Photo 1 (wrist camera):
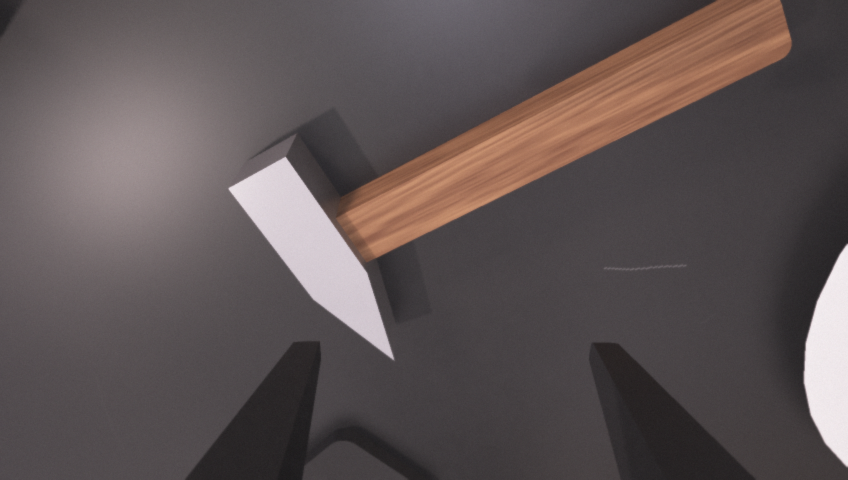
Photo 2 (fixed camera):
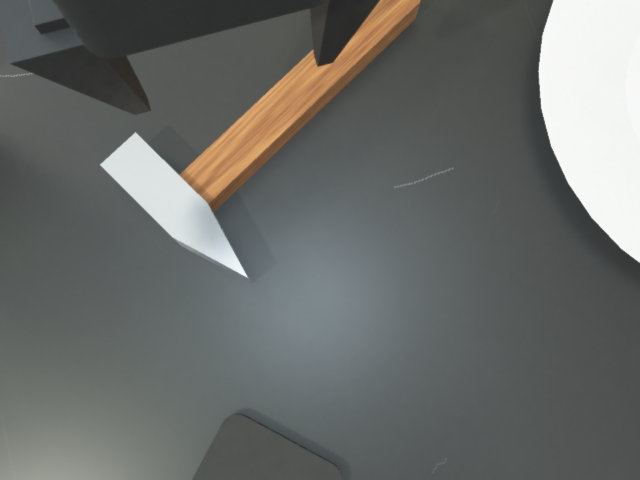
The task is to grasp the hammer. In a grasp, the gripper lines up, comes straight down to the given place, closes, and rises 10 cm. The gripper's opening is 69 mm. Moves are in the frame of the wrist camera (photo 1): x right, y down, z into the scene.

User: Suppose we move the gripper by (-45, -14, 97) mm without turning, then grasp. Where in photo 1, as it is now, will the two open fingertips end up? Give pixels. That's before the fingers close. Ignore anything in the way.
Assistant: (248, 274) and (417, 275)

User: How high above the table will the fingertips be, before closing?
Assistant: 7 mm

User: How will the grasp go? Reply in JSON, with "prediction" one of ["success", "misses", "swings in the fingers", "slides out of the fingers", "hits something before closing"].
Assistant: {"prediction": "success"}

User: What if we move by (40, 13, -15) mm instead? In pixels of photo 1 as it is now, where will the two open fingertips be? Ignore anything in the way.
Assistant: (482, 418) and (778, 418)

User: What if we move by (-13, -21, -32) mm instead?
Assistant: (232, 274) and (568, 276)
